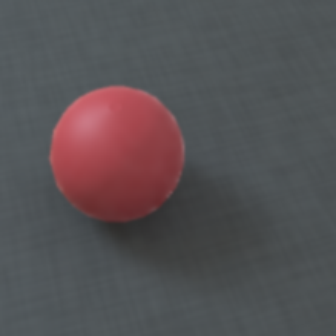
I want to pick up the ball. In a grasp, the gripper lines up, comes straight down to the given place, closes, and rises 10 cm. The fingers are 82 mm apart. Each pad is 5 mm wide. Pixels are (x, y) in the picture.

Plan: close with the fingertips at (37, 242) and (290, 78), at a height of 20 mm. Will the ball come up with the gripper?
No
